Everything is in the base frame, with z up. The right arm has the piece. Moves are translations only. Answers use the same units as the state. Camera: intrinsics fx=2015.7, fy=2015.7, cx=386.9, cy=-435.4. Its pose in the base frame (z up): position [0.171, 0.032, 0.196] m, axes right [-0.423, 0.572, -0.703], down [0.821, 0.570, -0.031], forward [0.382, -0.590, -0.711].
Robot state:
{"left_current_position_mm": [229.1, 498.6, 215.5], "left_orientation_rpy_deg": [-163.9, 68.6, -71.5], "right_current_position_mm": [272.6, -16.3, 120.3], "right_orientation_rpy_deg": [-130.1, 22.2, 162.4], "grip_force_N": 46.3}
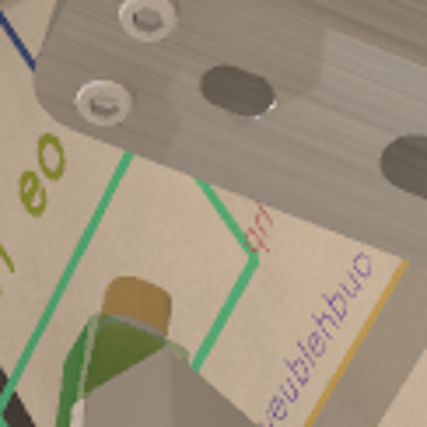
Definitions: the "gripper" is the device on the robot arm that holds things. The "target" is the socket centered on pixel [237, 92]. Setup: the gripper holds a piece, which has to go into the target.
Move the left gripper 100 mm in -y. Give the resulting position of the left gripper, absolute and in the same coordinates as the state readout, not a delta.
[229.1, 398.6, 215.5]
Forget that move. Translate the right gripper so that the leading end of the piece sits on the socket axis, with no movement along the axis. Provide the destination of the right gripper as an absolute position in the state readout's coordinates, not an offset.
[262.0, -15.3, 119.2]
